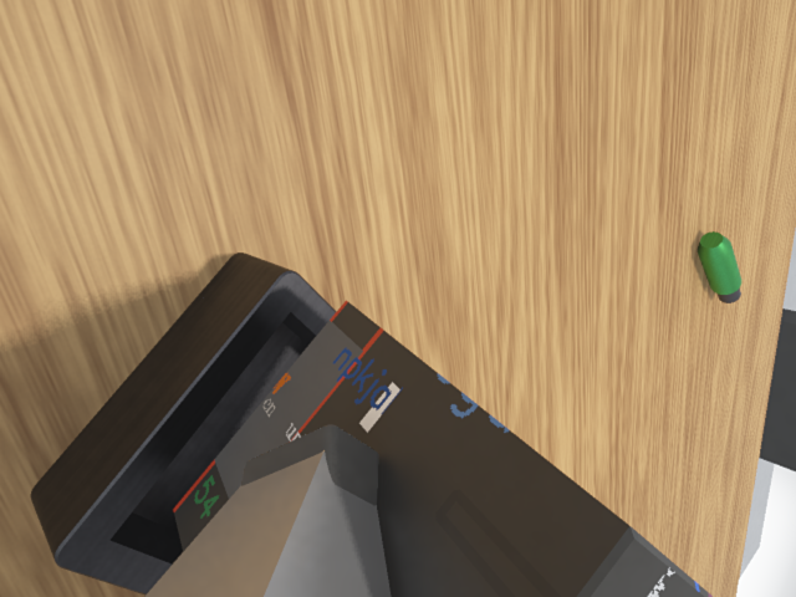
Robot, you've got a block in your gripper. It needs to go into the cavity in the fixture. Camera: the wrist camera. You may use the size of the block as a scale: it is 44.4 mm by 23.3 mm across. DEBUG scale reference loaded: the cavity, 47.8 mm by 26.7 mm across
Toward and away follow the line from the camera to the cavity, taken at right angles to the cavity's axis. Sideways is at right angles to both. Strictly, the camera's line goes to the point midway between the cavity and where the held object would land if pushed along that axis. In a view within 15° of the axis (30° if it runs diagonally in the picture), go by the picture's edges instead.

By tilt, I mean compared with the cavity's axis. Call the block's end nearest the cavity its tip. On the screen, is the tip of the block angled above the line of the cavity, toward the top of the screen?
Yes
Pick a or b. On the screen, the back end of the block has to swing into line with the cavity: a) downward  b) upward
b
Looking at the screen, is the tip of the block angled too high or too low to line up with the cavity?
Too high
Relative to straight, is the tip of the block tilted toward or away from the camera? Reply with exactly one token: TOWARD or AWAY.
AWAY
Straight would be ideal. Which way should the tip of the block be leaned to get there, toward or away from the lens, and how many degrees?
Toward the lens, 5°
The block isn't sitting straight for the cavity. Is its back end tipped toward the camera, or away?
Toward
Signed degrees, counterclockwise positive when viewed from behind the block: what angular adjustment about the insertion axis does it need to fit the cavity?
-5
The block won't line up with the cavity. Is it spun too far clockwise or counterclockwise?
It's spun 5° too far counterclockwise.
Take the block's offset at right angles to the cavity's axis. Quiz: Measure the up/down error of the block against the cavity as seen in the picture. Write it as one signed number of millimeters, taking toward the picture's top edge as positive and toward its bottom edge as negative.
+8.5 mm
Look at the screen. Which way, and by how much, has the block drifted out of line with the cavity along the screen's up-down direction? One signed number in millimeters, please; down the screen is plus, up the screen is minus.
-8.5 mm
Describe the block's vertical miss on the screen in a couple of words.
Too far up
